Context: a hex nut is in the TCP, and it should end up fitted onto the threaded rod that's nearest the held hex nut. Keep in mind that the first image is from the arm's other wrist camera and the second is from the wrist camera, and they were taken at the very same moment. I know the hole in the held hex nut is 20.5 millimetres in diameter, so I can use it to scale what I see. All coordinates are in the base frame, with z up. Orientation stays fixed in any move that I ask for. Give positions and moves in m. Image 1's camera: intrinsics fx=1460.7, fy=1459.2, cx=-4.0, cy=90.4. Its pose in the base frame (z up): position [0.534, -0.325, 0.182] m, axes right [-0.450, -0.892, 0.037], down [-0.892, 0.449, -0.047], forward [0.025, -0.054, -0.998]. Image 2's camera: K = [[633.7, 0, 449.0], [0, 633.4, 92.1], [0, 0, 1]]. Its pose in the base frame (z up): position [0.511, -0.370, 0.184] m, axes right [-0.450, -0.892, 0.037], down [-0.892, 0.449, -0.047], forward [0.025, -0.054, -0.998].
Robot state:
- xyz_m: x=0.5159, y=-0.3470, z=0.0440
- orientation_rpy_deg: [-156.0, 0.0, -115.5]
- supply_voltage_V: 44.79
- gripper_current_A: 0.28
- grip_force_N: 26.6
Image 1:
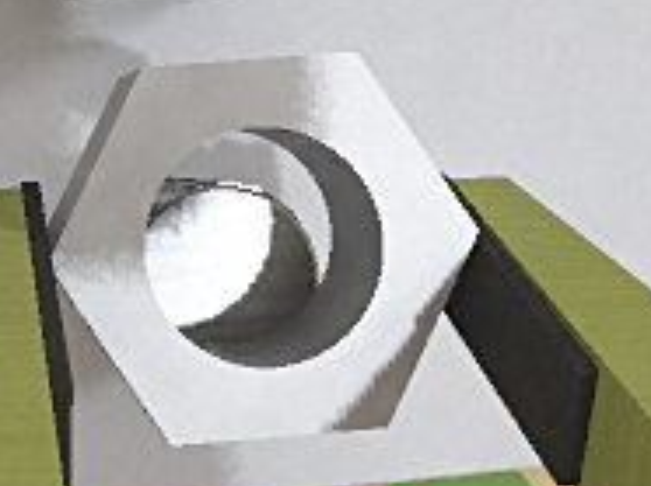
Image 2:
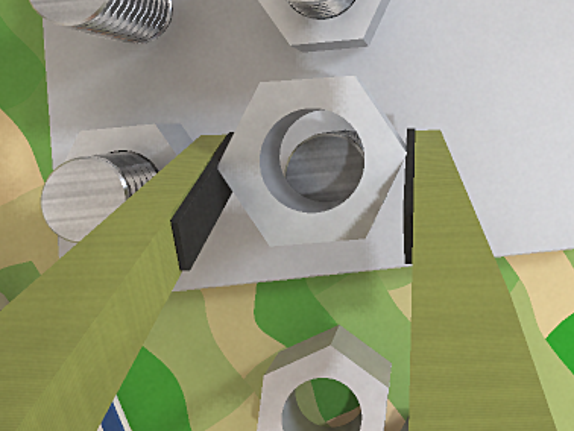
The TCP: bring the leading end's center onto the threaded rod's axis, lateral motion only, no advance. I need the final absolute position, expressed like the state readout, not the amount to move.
x=0.5118, y=-0.3449, z=0.0440

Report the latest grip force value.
26.6 N
